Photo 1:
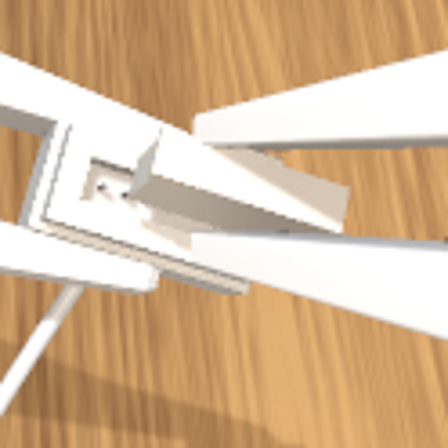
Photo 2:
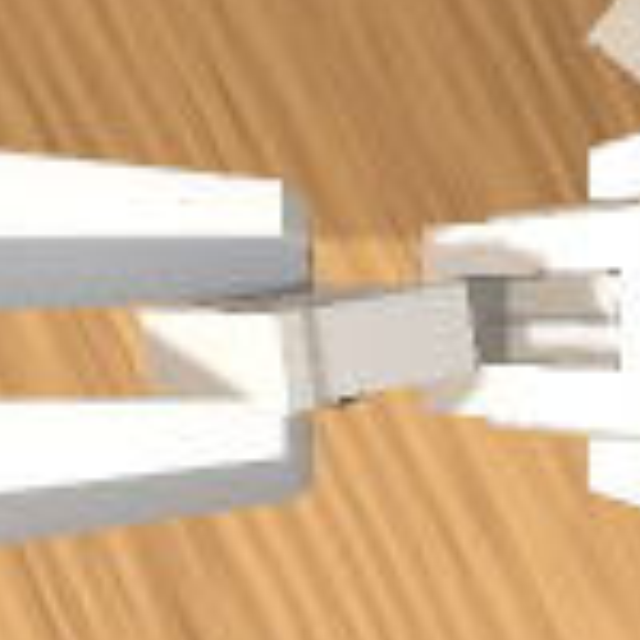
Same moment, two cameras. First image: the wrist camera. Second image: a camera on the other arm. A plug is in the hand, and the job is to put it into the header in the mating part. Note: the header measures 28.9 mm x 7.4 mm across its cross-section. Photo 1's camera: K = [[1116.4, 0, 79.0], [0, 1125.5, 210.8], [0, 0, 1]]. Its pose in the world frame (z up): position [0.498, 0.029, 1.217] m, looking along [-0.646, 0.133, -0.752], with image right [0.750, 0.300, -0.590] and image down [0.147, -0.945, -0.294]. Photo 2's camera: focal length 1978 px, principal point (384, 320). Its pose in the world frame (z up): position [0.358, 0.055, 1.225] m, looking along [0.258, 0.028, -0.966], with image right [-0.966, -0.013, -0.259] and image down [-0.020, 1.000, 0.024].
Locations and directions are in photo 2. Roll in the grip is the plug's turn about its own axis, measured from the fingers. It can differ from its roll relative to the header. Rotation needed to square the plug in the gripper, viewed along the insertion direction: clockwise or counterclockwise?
Counterclockwise

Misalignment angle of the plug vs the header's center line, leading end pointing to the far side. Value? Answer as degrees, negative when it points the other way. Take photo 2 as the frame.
1

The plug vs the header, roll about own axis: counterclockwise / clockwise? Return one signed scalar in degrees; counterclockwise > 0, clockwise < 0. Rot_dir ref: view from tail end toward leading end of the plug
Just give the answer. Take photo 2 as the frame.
0

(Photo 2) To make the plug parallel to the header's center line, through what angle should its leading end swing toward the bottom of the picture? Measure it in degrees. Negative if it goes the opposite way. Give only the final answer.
9

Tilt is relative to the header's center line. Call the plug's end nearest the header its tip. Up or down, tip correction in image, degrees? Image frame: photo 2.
Down 9°

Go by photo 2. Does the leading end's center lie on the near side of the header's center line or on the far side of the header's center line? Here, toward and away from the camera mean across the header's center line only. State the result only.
Far side

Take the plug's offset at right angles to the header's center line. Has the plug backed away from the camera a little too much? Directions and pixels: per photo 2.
Yes
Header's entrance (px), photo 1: (167, 203)
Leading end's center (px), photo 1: (215, 206)
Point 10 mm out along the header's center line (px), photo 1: (184, 198)
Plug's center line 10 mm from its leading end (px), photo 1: (237, 190)
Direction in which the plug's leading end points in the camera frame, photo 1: [-0.22, 0.23, 0.95]
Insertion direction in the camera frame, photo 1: [-0.20, 0.08, 0.98]
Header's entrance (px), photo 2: (524, 319)
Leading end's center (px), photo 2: (392, 324)
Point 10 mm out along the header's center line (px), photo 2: (412, 319)
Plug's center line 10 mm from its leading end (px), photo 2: (279, 344)
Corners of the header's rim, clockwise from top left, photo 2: (443, 277), (619, 269), (619, 369), (443, 362)
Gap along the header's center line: 9.2 mm
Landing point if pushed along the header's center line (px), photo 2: (492, 324)
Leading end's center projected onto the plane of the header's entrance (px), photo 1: (198, 210)
